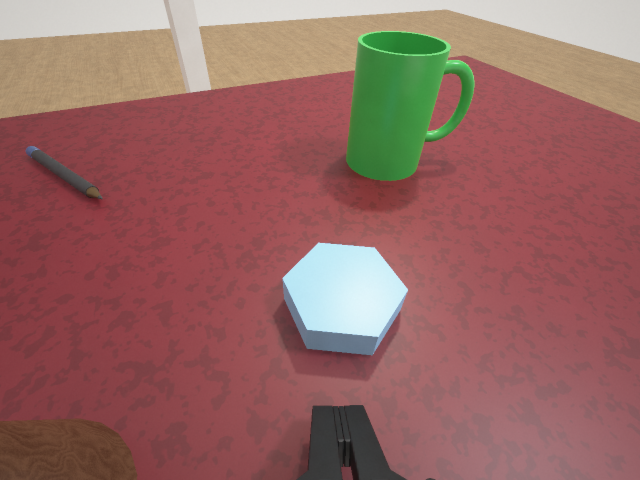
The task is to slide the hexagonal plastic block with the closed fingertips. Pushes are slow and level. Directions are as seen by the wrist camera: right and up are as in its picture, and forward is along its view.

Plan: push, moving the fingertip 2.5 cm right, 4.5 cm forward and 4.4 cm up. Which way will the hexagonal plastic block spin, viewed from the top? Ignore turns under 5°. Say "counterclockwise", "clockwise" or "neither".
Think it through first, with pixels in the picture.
The push goes from [338, 416] to [377, 297].
In the picture, it goes mostly up.
The center of mass is at [343, 294].
The push's line passes right of the center of mass.
Pushing up, right of the center of mass, turns it counterclockwise.
Answer: counterclockwise
